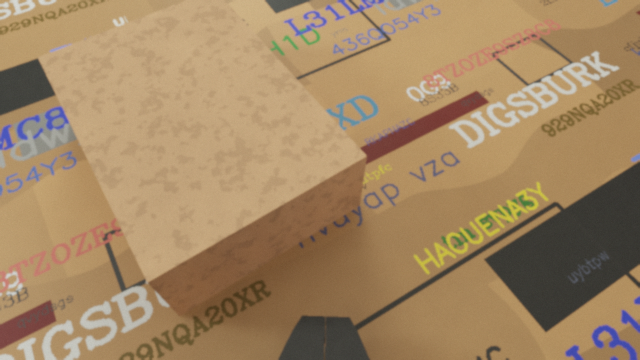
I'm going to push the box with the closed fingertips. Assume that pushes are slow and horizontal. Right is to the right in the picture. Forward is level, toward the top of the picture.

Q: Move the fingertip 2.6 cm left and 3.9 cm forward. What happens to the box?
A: It slides along with almost no turn.
